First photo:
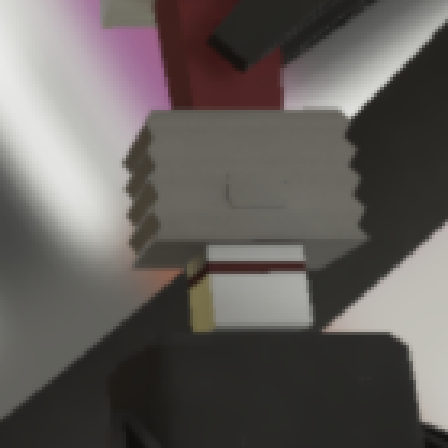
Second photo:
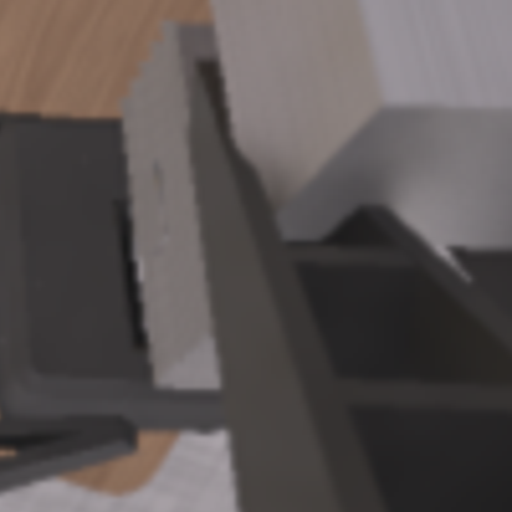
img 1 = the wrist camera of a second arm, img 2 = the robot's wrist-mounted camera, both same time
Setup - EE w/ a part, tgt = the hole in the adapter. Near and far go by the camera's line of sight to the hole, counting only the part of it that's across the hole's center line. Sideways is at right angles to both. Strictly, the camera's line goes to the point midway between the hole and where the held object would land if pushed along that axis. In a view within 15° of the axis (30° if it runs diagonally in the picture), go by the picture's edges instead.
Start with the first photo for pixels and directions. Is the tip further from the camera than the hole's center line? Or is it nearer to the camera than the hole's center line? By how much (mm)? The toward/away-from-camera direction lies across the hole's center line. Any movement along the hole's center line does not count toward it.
nearer, 0.7 mm
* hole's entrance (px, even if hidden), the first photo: [248, 356]
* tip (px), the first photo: [251, 333]
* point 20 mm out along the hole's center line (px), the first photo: [237, 247]
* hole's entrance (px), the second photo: [178, 274]
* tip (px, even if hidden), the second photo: [179, 269]
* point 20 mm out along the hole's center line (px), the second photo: [221, 227]
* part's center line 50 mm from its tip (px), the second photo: [310, 122]
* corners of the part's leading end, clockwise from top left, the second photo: [131, 210], [211, 213], [230, 331], [145, 327]
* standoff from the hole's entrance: 3.9 mm
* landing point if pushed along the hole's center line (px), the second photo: [171, 277]
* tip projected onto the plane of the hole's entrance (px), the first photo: [253, 355]
